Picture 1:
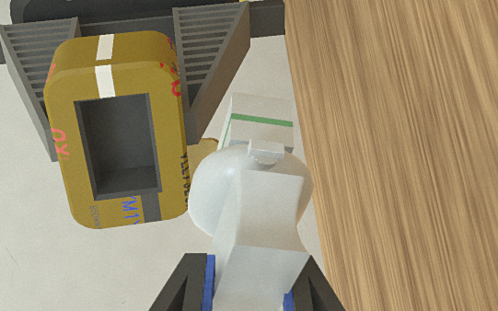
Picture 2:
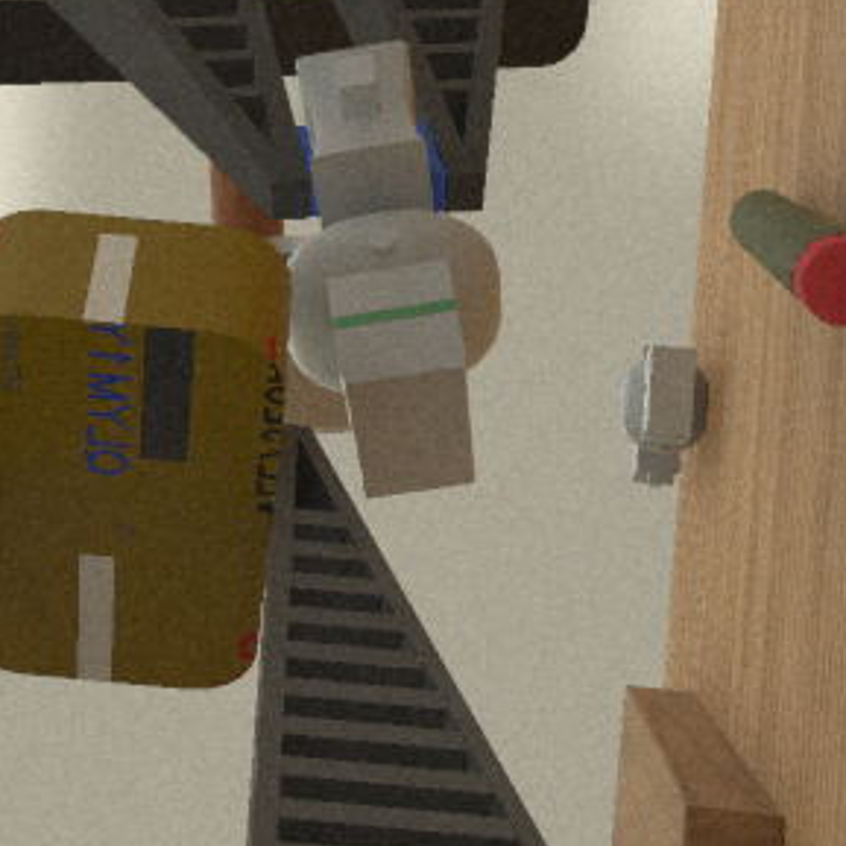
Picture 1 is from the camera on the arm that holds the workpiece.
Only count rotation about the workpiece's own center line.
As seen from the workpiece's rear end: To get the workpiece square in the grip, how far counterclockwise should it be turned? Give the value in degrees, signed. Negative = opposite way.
11
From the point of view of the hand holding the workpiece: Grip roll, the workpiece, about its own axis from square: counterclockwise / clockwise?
Clockwise
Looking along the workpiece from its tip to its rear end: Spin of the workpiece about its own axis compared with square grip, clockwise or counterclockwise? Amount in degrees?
11° counterclockwise
